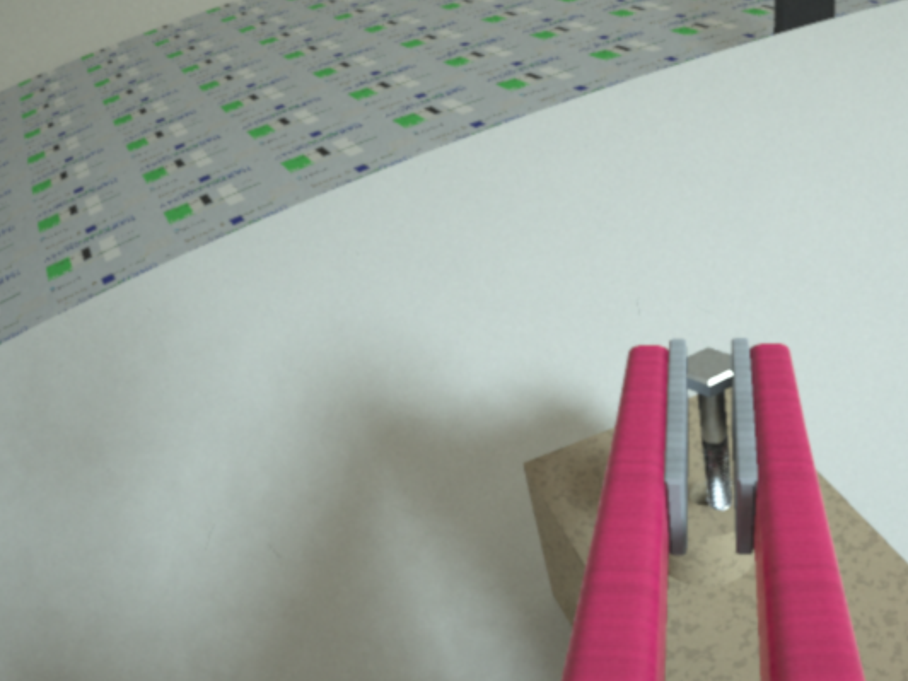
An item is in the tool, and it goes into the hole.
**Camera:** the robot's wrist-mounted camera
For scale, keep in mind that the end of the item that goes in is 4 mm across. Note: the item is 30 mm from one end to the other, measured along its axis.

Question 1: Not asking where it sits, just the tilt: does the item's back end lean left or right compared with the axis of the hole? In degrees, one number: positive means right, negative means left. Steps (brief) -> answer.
Bottom at (720, 500)
30 mm back along its center line: (708, 365)
If it were straight, that would be at (719, 350)
The difference has a component of 11.1 px left
At about 7.51 px/mm, that's 11.1 / 7.51 = 1.5 mm
Its back end leans asin(1.5 / 30) = 3° that way, so its bottom points right
Answer: -3

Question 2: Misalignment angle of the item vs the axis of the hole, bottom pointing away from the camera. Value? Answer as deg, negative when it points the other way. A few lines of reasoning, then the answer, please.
If it were straight, the item would be seen about 42° from end-on
It's seen about 36° from end-on
Its back end leans 42 - 36 = 6° towards the camera, so its bottom points away from the camera
Answer: 6

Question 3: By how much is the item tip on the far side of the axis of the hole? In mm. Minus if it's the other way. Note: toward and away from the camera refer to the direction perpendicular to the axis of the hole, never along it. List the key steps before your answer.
Bottom at (720, 500), hole at (705, 493)
Gap along the axis ≈ 3.9 mm
Pushed straight in, it lands at (720, 517)
Its miss has a component of 23.9 px towards the camera
Scale that way ≈ 4.56 px/mm
Offset = 23.9 / 4.56 = 5.2 mm
Answer: -5.2

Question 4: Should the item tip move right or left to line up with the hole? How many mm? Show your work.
Bottom at (720, 500), hole at (705, 493)
Gap along the axis ≈ 3.9 mm
Pushed straight in, it lands at (720, 517)
Its miss has a component of 14.5 px right
Scale that way ≈ 6.16 px/mm
Offset = 14.5 / 6.16 = 2.4 mm
Answer: Left, 2.4 mm
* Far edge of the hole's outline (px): (705, 481)
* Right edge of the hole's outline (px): (721, 493)
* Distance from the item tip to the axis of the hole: 5.7 mm
